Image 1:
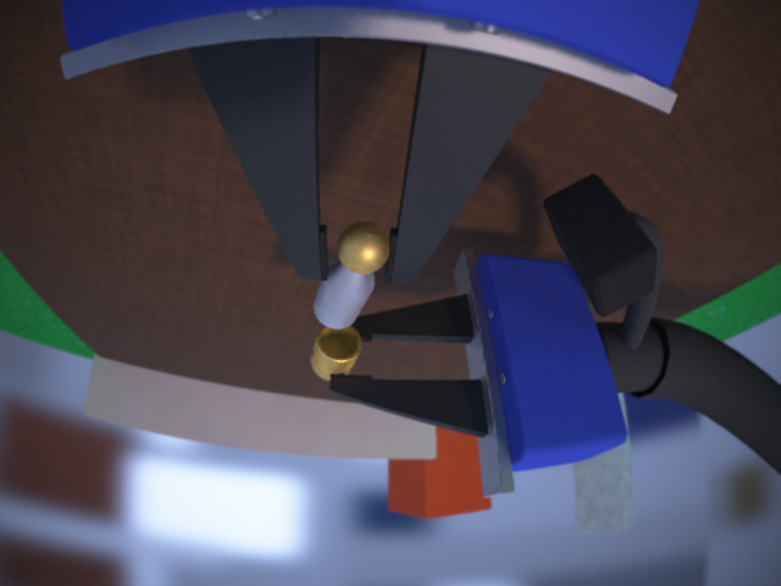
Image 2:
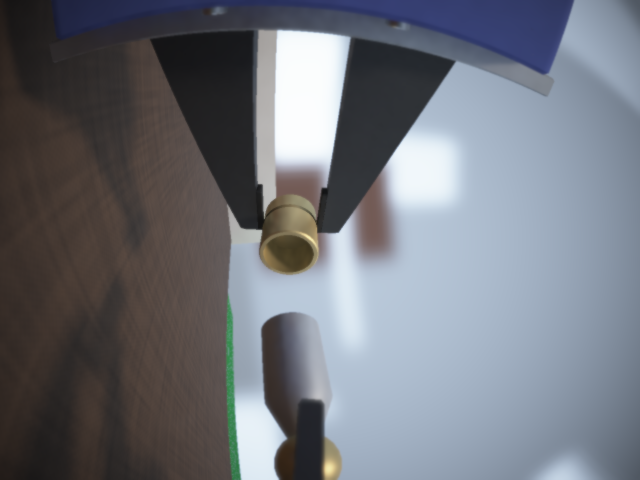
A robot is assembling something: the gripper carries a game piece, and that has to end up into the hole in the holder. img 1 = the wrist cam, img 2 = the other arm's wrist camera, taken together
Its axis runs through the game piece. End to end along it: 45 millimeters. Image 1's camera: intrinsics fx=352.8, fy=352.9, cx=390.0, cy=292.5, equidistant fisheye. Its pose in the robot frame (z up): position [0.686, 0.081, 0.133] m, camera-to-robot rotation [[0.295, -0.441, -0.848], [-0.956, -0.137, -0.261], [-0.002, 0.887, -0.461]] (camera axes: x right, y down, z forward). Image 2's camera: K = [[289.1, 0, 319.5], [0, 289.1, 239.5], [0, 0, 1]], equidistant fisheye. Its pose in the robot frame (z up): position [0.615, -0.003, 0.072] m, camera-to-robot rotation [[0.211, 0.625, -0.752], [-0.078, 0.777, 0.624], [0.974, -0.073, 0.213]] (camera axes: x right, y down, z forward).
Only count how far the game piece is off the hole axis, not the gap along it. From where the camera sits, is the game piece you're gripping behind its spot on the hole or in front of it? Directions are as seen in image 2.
Behind
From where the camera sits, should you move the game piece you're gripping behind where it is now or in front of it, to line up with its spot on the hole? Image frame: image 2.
In front
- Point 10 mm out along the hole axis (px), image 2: (287, 276)
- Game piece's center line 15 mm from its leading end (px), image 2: (295, 376)
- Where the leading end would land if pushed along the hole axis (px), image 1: (326, 340)
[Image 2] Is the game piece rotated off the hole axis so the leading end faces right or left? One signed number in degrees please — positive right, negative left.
-6
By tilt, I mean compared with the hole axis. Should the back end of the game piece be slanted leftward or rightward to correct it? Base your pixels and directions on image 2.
It should be slanted leftward.
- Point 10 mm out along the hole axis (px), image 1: (343, 328)
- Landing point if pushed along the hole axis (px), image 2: (291, 267)
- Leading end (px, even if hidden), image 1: (335, 309)
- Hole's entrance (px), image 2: (288, 254)
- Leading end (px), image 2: (289, 328)
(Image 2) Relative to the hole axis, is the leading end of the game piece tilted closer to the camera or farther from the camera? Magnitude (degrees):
2 degrees farther
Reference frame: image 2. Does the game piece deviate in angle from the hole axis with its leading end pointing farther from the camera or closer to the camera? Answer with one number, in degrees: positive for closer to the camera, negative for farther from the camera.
-2
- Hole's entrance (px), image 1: (339, 340)
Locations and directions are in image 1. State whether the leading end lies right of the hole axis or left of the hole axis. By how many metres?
0.0054 m left
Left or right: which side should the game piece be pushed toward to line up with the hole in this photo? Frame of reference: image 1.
right
